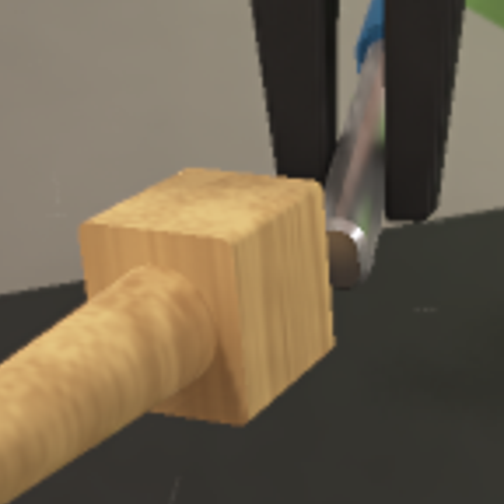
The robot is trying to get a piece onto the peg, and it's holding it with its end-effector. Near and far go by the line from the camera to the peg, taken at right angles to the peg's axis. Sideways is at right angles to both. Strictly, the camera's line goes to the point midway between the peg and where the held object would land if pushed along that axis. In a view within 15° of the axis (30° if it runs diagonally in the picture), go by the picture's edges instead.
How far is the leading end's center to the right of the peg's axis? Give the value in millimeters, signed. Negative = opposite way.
-8.8
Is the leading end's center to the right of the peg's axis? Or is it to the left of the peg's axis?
Left
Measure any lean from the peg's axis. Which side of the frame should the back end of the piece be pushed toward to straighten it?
Right
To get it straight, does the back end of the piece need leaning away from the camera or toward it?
Away from the camera
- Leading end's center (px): (259, 259)
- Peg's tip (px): (338, 259)
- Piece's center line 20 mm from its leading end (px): (167, 323)
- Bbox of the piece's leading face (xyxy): [182, 165, 335, 351]
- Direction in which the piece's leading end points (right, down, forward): [0.28, -0.38, 0.88]
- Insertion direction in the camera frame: [0.00, -0.57, 0.82]
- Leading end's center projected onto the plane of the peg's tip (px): (271, 228)
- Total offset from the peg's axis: 8.9 mm
